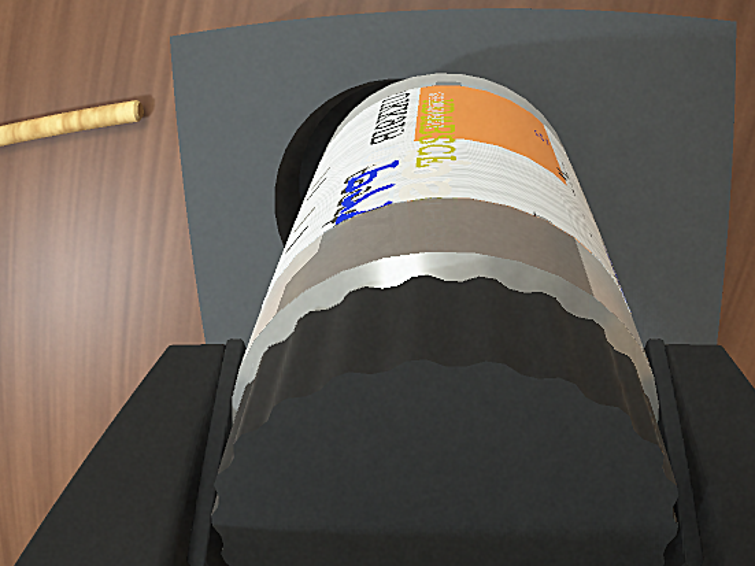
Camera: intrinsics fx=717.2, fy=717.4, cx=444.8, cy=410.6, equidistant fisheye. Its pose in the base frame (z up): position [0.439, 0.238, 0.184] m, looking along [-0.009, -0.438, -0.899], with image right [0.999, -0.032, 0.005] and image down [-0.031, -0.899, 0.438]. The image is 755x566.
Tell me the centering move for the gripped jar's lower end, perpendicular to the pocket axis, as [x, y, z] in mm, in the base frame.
[-9.2, -3.3, 0.0]

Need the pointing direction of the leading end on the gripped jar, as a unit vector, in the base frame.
[0.01, 0.26, -0.97]

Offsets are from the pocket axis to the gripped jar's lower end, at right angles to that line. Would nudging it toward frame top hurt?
Yes

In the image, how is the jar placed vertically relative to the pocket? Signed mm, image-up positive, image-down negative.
+3.5 mm

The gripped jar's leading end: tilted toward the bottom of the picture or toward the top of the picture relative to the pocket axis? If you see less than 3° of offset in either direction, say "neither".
Up

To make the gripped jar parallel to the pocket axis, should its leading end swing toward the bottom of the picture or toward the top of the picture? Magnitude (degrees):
15° down

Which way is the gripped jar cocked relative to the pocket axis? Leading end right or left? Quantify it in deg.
0°

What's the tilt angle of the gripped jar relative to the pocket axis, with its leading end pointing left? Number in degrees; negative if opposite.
0

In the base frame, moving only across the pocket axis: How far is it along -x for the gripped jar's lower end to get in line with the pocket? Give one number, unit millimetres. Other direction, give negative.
9.2
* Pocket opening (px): (398, 203)
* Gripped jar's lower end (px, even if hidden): (445, 191)
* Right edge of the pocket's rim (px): (524, 204)
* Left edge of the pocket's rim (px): (274, 207)
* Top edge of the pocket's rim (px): (396, 78)
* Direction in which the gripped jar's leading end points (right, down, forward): [0.00, -0.65, 0.76]
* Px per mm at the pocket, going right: 5.2

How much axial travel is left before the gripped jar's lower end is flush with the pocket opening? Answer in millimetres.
Unclear when looking along the axis: about 5 to 20 mm. A side view would settle it.
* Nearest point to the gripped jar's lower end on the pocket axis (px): (395, 210)
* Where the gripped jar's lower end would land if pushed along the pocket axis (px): (445, 185)
